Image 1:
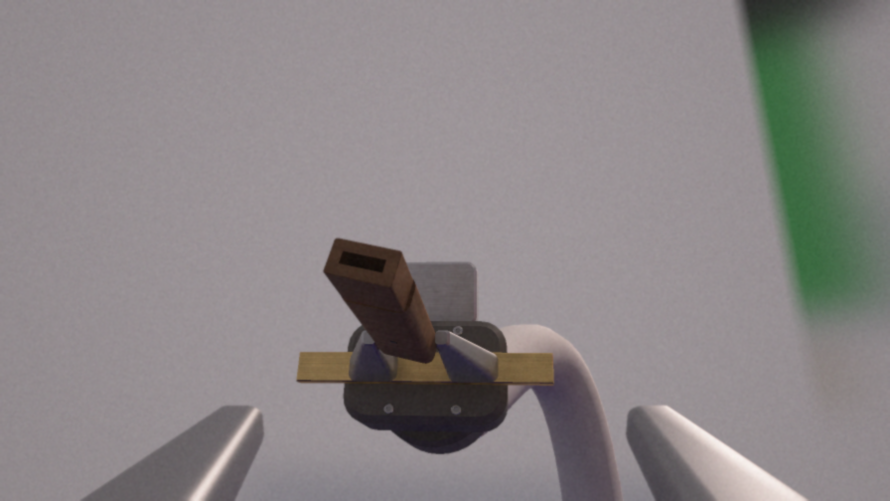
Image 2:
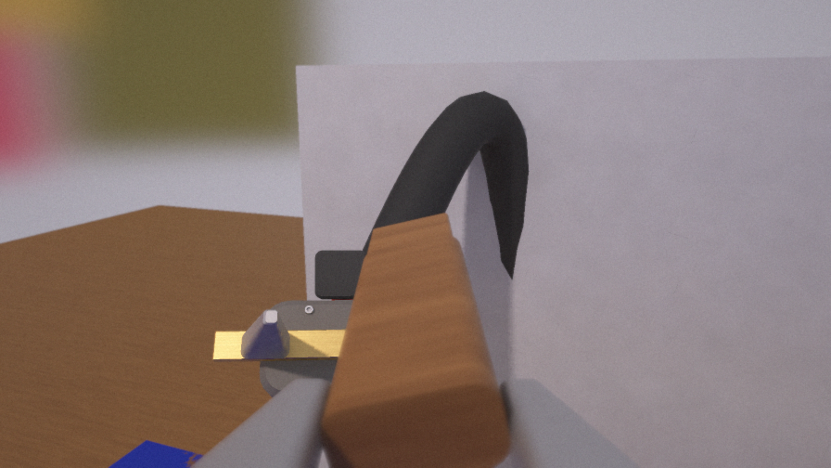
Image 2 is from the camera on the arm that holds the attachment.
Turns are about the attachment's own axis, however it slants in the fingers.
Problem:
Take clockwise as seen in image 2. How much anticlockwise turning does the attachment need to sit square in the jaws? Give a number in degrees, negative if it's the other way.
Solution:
-13
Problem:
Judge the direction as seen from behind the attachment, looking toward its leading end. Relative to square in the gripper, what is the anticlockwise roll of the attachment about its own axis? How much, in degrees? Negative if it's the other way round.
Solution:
13
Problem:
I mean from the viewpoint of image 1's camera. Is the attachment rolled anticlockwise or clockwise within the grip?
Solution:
clockwise
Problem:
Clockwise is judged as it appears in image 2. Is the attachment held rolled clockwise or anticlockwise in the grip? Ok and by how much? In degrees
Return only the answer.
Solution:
13° anticlockwise
